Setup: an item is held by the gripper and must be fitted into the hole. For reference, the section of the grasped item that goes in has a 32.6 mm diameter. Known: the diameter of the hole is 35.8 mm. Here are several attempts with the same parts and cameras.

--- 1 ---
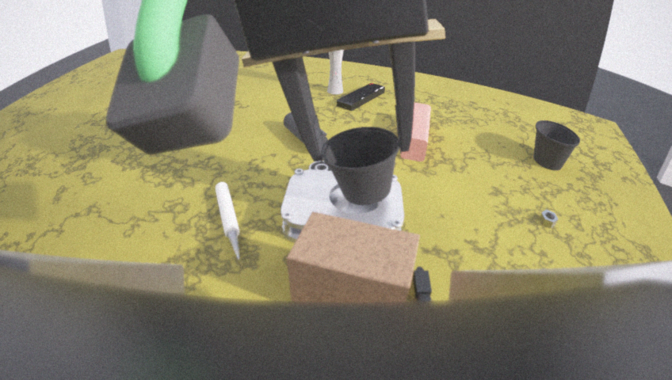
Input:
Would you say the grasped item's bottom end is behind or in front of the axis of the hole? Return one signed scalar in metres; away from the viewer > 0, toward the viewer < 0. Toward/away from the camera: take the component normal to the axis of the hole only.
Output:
0.0028
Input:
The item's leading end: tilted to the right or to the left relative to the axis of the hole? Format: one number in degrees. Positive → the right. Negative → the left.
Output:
11.2
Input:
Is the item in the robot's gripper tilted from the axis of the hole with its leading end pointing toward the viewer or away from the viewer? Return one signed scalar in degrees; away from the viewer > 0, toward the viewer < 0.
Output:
1.7
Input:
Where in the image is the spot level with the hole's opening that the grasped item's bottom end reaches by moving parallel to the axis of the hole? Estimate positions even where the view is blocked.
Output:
(366, 194)

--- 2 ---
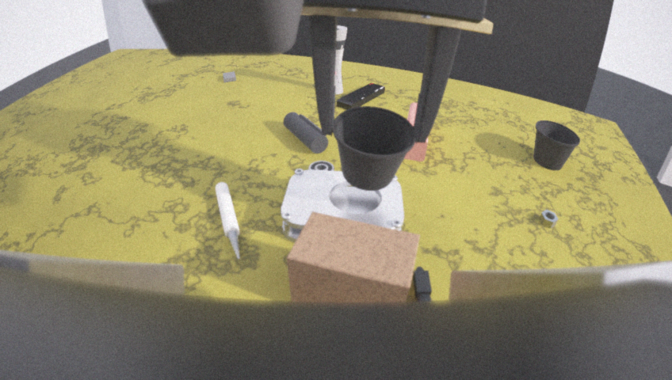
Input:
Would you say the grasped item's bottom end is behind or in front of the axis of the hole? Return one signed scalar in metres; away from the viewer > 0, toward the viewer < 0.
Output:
-0.0011
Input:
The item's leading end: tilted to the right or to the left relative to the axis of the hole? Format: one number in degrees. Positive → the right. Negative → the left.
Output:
-3.2
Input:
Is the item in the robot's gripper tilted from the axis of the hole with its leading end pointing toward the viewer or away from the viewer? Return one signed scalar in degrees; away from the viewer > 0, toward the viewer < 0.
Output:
7.7
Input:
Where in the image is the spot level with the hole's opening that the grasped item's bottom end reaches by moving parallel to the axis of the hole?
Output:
(365, 197)

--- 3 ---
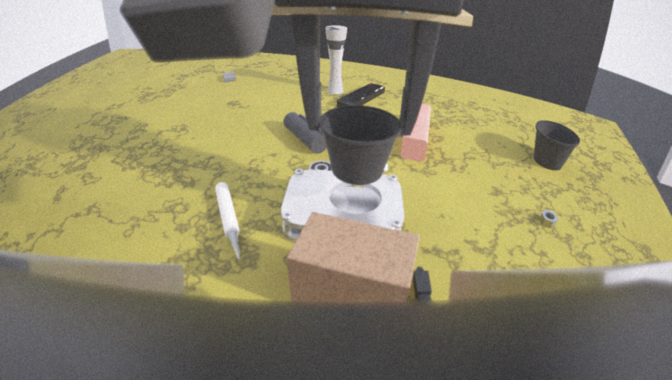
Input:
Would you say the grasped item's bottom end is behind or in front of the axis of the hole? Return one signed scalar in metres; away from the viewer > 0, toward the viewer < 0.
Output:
0.0000
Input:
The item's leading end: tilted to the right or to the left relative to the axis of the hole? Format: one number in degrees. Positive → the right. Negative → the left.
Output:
0.0
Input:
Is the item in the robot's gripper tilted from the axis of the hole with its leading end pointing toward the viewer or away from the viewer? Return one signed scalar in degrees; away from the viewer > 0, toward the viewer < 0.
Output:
0.0
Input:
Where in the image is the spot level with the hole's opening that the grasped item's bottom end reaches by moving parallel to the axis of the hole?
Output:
(355, 196)
